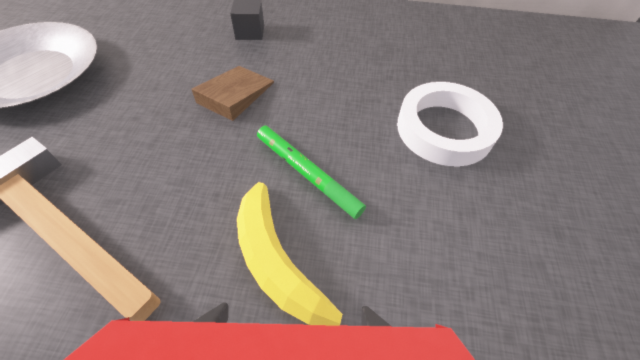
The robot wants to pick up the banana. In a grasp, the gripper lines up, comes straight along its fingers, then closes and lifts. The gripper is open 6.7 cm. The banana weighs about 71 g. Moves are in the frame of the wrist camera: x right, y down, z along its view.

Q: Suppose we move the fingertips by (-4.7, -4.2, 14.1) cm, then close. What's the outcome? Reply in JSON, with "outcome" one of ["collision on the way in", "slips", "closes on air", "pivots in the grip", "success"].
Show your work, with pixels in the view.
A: Open fingertips: (218, 206) and (291, 207)
Their height above the table: 1.0 cm
Way in: clear.
The fingers overlap it by 2.5 cm from their tips.
Width at the pads: 2.8 cm
Once gripped, the pads press on it about 10° from head-on.
Weight: about 71 g
Center of mass: (272, 253)
The pads can hold that.
Answer: {"outcome": "success"}

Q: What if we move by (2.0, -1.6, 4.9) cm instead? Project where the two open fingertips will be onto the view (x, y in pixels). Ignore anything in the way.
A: (279, 257) and (383, 259)

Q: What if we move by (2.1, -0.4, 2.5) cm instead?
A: (276, 287) and (392, 290)

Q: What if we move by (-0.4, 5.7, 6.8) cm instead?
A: (248, 355) and (344, 358)

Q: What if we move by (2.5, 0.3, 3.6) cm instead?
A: (284, 294) and (394, 297)
